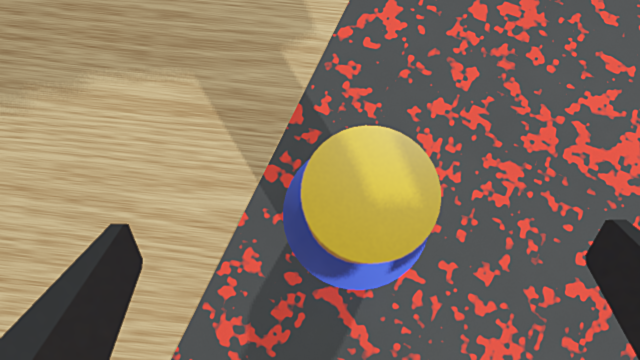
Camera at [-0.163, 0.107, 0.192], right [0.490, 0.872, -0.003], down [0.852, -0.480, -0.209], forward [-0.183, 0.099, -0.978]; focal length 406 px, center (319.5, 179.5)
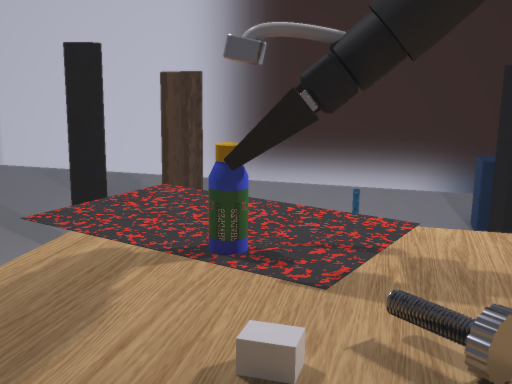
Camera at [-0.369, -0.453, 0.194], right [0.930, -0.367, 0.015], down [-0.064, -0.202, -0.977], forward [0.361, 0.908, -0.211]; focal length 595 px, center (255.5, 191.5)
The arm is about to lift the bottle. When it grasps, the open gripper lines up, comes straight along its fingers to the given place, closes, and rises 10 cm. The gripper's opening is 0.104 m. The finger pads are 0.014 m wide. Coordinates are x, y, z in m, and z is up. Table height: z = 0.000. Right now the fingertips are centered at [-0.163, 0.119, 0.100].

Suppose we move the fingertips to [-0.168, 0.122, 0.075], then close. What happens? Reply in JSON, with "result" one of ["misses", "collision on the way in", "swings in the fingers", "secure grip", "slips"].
{"result": "secure grip"}

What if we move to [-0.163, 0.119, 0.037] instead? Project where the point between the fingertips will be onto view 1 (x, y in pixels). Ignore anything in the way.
[347, 250]

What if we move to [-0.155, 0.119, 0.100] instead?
[383, 271]
